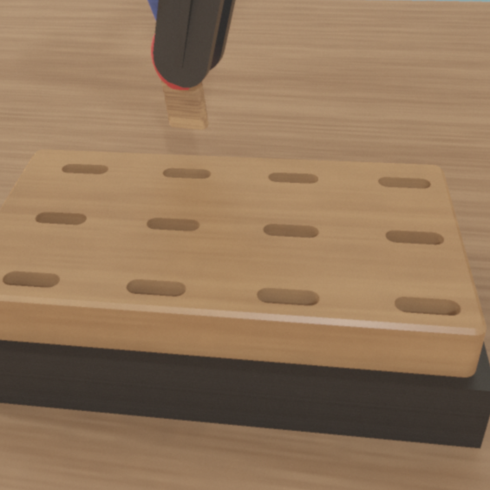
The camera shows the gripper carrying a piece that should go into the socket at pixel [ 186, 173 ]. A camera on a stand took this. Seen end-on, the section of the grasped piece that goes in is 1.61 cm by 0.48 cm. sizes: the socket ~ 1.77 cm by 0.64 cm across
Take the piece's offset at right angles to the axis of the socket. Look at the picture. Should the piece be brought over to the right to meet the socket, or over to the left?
left
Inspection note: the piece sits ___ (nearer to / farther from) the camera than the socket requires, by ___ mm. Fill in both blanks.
Farther from, 17.6 mm
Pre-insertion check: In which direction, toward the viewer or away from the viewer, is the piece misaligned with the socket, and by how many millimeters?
Away from the viewer, 17.6 mm
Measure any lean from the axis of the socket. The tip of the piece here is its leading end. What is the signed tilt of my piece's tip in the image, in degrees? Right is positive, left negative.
6°
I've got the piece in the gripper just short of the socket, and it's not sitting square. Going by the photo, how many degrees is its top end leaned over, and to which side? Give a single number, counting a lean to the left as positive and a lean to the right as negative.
6°
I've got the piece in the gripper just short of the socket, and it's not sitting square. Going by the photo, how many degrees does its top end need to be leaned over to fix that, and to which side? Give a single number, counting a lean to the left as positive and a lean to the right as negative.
-6°
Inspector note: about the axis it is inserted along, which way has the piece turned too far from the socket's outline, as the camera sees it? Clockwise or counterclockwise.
clockwise
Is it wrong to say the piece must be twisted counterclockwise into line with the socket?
No
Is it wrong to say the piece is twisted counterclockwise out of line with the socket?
Yes
